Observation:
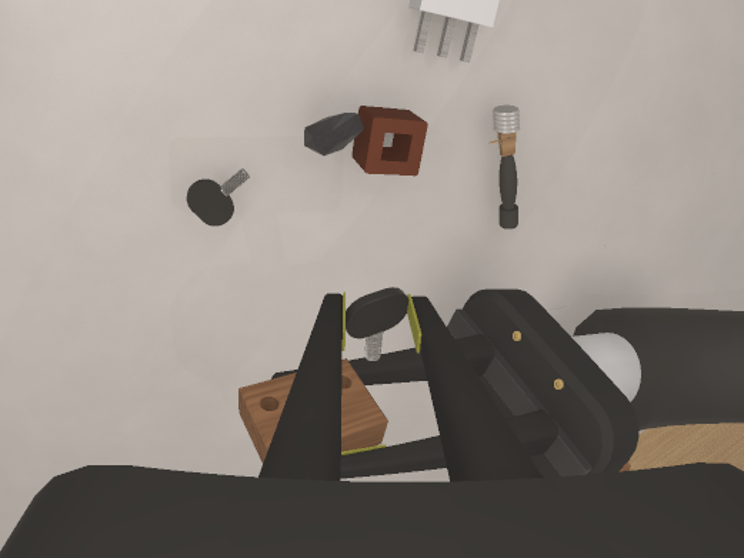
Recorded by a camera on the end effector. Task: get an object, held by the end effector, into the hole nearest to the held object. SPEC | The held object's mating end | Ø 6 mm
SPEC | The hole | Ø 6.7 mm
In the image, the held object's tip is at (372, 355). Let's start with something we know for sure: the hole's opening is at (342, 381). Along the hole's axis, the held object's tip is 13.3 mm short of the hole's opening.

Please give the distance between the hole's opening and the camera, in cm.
21.0 cm

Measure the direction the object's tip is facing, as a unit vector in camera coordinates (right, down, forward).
[-0.05, 0.76, 0.65]

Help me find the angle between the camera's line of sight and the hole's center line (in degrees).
41 deg

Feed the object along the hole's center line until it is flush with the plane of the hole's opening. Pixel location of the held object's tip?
(366, 379)

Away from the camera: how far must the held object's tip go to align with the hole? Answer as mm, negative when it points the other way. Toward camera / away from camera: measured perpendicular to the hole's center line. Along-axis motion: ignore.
-3

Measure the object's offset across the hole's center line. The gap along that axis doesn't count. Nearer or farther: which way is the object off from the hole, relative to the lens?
Farther

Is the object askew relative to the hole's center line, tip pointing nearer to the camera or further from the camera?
Further

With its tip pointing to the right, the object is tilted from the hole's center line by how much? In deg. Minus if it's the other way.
5

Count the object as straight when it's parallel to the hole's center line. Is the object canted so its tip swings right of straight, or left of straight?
Right

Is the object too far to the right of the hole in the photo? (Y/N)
Y

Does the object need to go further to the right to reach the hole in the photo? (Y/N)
N
